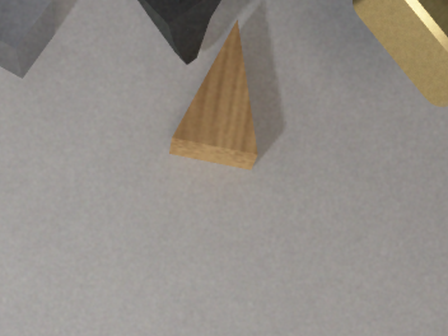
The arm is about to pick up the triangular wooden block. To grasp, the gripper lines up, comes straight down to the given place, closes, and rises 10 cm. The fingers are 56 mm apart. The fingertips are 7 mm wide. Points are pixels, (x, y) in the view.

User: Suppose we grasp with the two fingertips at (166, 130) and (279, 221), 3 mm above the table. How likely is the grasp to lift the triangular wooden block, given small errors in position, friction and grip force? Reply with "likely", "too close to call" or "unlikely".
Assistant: too close to call
